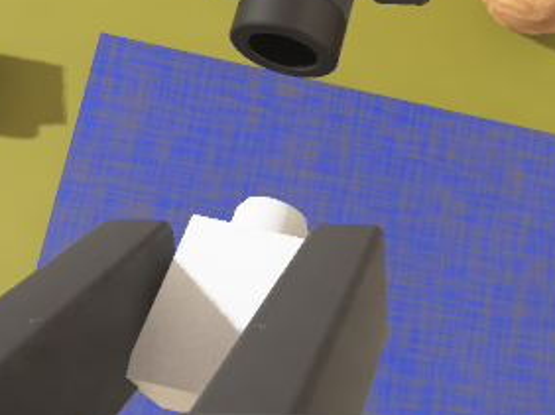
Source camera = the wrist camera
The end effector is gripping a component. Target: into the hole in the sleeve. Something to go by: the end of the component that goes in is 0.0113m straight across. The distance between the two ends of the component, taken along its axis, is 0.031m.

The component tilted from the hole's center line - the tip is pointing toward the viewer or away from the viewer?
away
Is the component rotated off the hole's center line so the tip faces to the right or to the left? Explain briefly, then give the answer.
Tip at [276, 212]
20 mm back along its center line: [229, 331]
If it were straight, that would be at [242, 338]
The difference has a component of 15.1 px to the left
At about 7.01 px/mm, that's 15.1 / 7.01 = 2.2 mm
Its tail end leans asin(2.2 / 20) = 6° that way, so its tip points to the right
Answer: right
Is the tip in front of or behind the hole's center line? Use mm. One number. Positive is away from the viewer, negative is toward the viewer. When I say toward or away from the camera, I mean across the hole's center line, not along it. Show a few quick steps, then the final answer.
Tip at [276, 212], hole at [283, 52]
Gap along the axis ≈ 28.6 mm
Pushed straight in, it lands at [319, 50]
Its miss has a component of 12.2 px toward the viewer
Scale that way ≈ 2.57 px/mm
Offset = 12.2 / 2.57 = 4.7 mm
Answer: -4.7
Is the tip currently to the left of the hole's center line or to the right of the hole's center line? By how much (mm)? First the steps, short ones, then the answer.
Tip at [276, 212], hole at [283, 52]
Gap along the axis ≈ 28.6 mm
Pushed straight in, it lands at [319, 50]
Its miss has a component of 34.4 px to the right
Scale that way ≈ 6.19 px/mm
Offset = 34.4 / 6.19 = 5.6 mm
Answer: right, 5.6 mm
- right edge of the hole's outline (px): [317, 63]
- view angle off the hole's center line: 65°
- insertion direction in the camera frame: [0.18, -0.94, 0.30]
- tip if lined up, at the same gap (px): [238, 210]
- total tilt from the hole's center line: 10°
